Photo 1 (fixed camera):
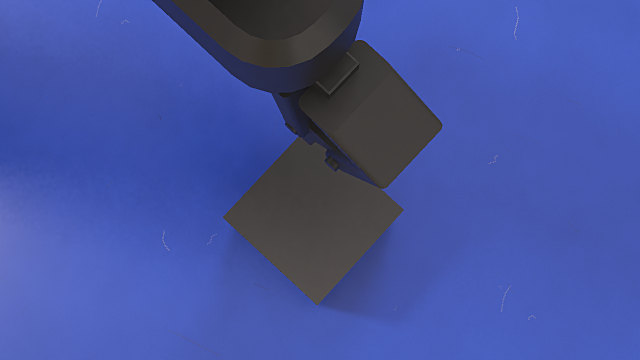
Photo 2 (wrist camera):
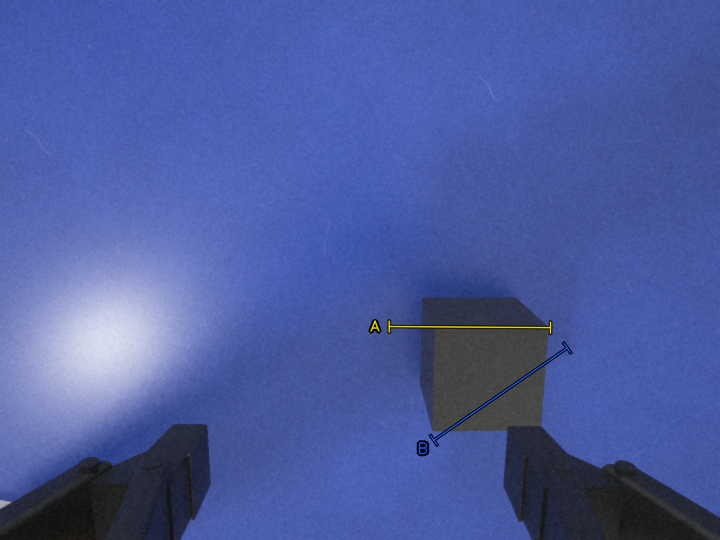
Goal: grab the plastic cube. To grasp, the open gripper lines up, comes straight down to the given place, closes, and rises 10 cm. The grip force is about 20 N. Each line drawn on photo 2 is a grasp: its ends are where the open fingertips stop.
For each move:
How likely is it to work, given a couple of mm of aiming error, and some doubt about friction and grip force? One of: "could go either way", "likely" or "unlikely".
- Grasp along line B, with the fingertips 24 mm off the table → unlikely
